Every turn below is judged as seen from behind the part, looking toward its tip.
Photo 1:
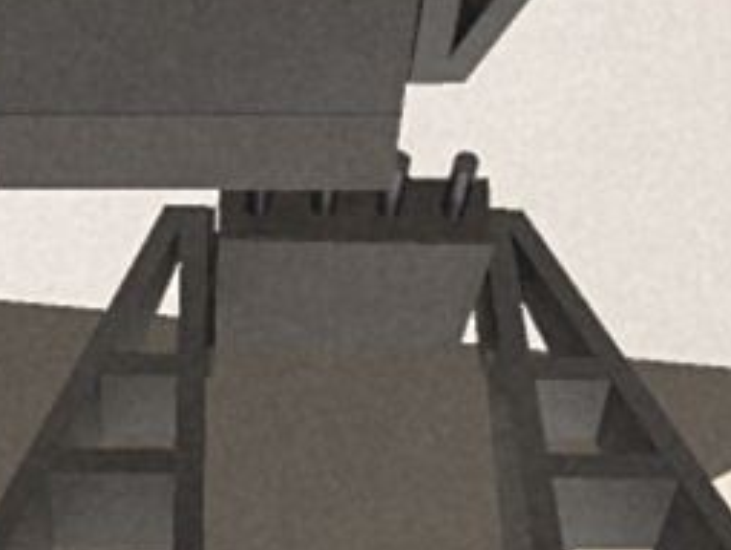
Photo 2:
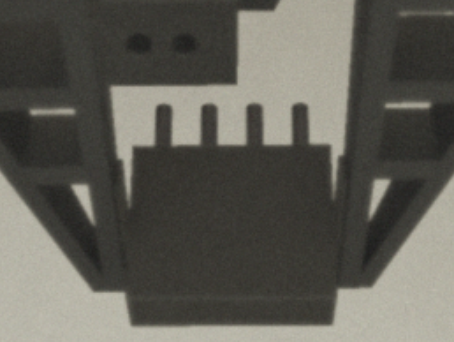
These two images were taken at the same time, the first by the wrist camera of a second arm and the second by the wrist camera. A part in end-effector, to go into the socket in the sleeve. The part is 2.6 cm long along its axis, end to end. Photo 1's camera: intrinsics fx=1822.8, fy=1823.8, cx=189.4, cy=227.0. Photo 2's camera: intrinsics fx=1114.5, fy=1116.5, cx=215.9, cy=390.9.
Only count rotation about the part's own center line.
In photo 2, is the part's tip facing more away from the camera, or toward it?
away
